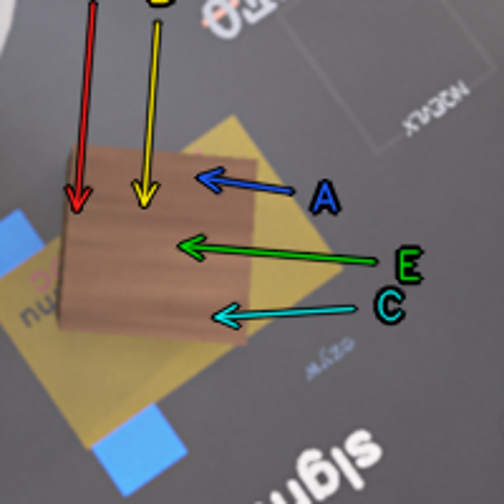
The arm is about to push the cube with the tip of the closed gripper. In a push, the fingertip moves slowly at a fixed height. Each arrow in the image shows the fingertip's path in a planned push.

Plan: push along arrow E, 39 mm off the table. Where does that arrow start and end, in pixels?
From [374, 261] to [181, 246]

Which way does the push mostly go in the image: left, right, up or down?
left

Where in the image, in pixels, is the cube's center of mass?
[147, 243]

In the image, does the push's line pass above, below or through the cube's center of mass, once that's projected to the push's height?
Through it

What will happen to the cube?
It slides along with almost no turn.
